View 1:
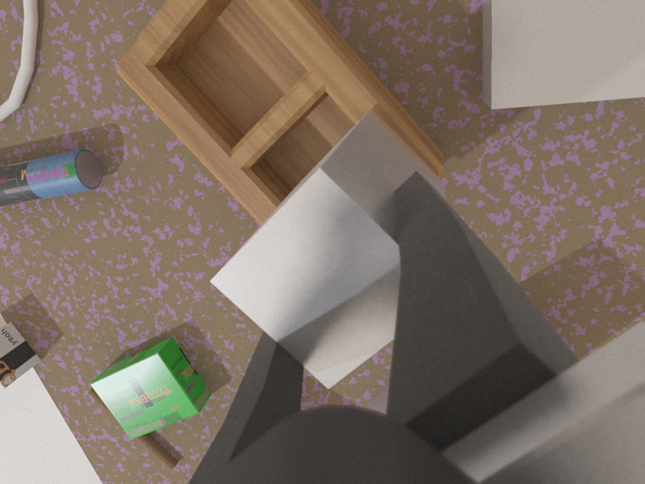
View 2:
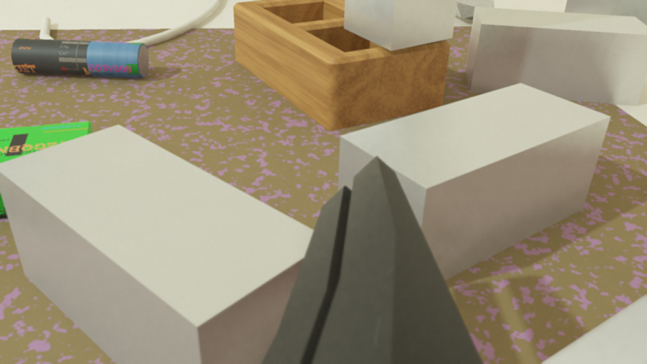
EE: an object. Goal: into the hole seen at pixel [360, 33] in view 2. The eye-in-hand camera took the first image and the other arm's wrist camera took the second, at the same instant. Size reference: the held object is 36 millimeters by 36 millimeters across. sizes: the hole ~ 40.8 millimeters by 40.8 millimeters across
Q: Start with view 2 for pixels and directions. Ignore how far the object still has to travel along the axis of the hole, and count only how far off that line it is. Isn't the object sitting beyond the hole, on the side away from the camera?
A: No
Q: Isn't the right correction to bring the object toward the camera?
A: No
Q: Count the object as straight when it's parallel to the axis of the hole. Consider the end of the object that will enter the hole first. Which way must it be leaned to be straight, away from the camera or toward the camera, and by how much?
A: Toward the camera, 2°
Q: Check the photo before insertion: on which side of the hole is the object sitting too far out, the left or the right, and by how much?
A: The right, 18 mm
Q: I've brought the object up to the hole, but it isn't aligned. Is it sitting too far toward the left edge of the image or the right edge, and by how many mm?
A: The right edge, 18 mm
